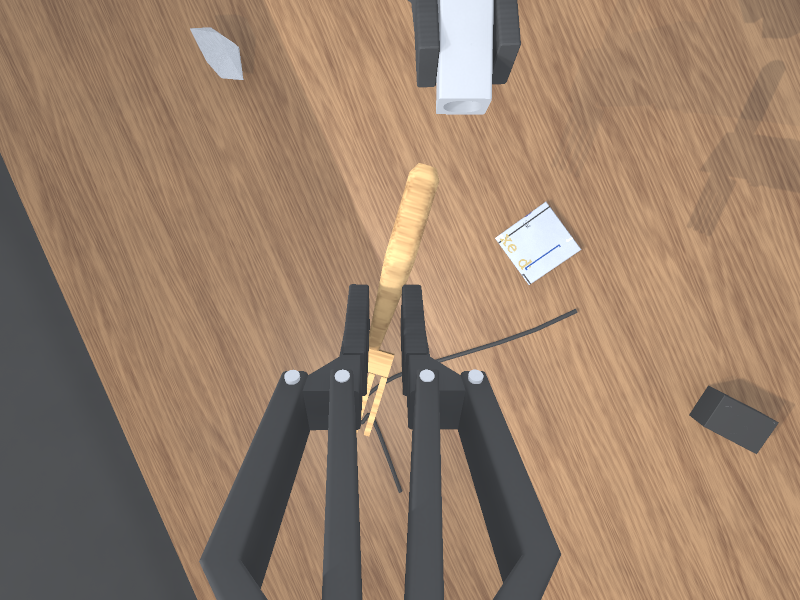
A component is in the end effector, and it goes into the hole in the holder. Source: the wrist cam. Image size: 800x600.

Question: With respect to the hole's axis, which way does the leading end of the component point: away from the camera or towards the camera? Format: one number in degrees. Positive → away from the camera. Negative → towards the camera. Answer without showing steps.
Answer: -7

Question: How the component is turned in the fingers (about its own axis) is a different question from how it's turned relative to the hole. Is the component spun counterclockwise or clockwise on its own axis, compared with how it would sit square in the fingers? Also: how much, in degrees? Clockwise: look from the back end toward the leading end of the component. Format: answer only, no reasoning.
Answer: 4° counterclockwise

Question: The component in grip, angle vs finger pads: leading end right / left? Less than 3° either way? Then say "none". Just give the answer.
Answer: Right

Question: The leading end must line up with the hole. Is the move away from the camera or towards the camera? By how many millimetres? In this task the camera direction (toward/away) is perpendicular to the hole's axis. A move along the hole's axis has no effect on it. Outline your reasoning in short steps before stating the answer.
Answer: Leading end at [427, 165], hole at [462, 106]
Gap along the axis ≈ 22.7 mm
Pushed straight in, it lands at [428, 103]
Its miss has a component of 3.8 px towards the camera
Scale that way ≈ 0.99 px/mm
Offset = 3.8 / 0.99 = 3.8 mm
=> 3.8 mm away

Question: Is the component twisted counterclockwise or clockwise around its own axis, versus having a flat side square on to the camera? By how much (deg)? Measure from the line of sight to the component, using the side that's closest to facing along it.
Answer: 0°

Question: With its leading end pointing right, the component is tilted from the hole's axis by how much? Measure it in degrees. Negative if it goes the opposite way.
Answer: +17

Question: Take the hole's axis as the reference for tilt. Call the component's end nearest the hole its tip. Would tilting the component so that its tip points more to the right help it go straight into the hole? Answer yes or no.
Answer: no

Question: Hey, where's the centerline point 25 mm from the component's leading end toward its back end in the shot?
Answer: [408, 230]

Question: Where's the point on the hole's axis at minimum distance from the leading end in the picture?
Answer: [461, 167]
